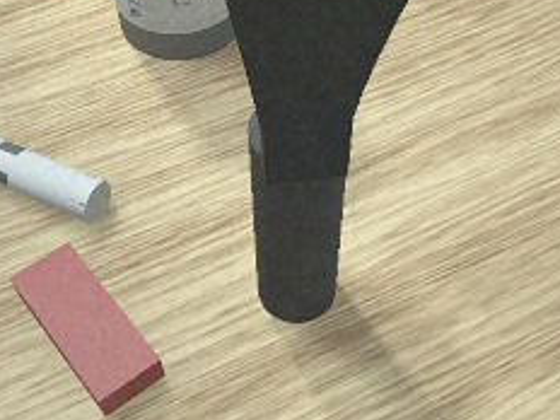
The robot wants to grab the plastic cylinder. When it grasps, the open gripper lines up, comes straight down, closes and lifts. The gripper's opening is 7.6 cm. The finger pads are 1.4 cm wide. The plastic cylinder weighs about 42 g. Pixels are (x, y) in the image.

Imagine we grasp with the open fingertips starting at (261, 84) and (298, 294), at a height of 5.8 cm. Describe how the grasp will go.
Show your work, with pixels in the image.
Way in: clear.
The fingers overlap it by 2.5 cm from their tips.
Width at the pads: 2.6 cm
Once gripped, the pads press on it head-on.
Weight: about 42 g
Center of mass: (297, 218), 0.6 cm horizontally from the middle of where it's gripped
The pads can hold that.
Answer: It's held firmly, and lifts cleanly.
